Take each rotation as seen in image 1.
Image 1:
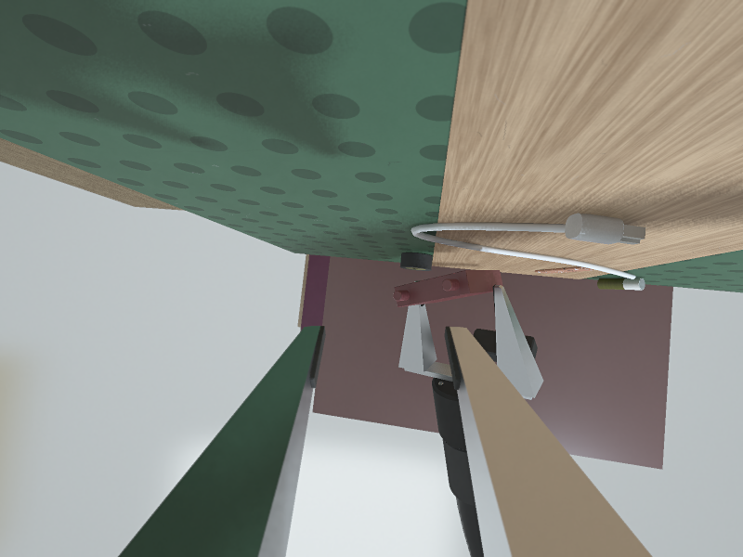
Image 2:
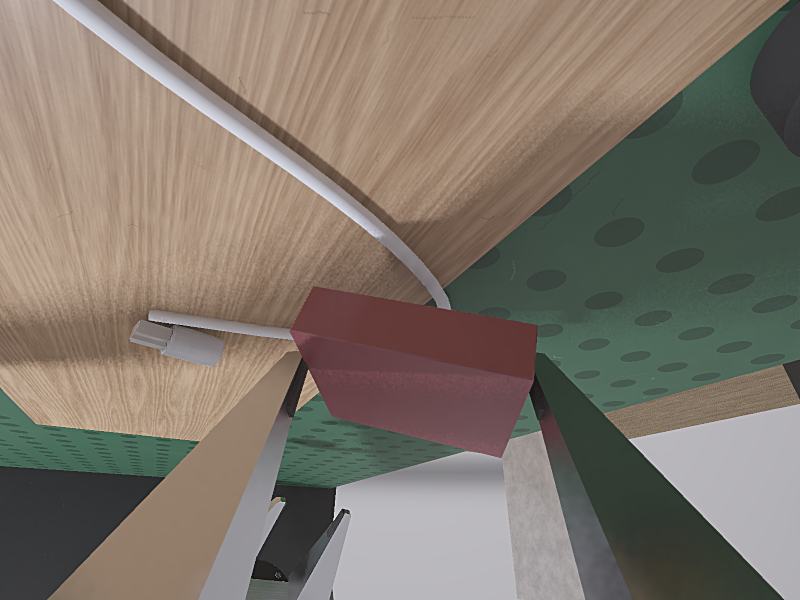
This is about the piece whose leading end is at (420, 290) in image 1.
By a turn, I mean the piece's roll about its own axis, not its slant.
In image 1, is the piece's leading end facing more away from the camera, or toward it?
toward

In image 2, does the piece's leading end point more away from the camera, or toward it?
away

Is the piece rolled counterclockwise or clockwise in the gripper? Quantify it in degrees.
counterclockwise, 14 degrees

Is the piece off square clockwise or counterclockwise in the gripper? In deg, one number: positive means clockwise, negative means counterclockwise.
-14
